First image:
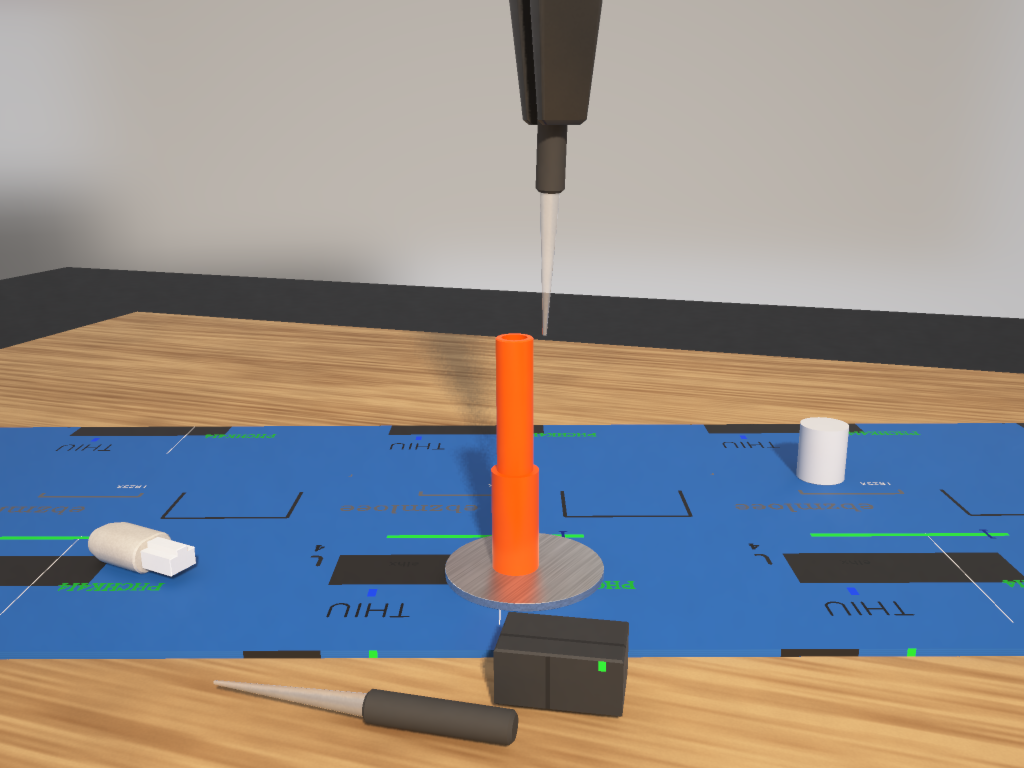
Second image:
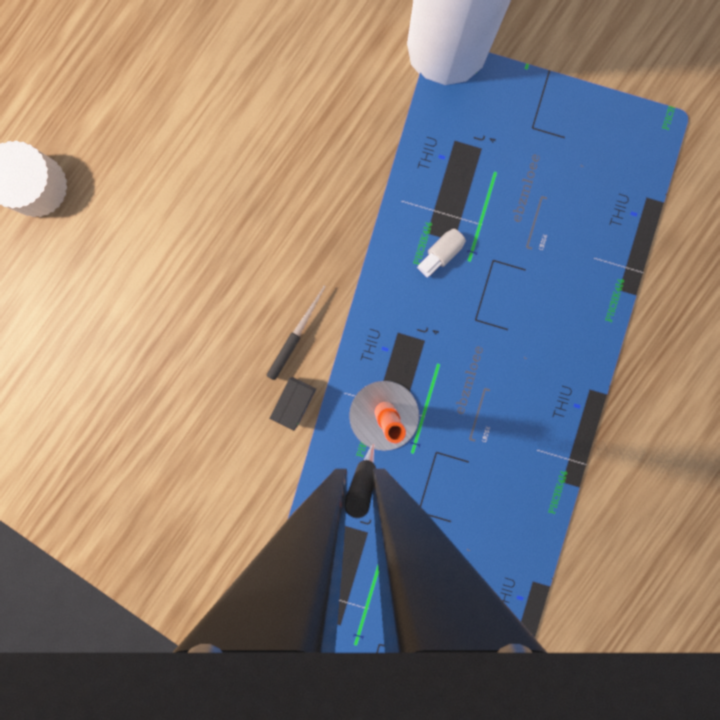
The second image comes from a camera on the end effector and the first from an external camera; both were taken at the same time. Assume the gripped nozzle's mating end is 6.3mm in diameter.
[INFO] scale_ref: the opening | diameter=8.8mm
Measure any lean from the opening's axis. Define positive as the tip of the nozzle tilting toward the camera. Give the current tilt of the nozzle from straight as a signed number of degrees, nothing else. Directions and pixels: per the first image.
-5.5

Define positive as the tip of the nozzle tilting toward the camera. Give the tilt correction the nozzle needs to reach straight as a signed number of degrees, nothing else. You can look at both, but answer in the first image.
5.5

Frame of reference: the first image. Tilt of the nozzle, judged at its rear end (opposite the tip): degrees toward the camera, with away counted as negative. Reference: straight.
5.5°

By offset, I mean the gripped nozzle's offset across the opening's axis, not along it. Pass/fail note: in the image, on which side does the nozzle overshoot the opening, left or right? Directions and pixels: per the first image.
Right

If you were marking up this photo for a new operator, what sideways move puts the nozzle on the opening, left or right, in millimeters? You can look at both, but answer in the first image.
Left, 10 mm

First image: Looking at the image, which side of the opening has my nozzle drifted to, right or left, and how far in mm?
Right, 10 mm

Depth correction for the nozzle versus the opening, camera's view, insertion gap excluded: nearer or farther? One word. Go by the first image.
farther

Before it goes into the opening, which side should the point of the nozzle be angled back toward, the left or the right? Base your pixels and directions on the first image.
It should be angled back toward the right.

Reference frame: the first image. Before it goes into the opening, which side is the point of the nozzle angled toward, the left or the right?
It's angled toward the left.

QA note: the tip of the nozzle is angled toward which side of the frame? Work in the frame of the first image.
Left
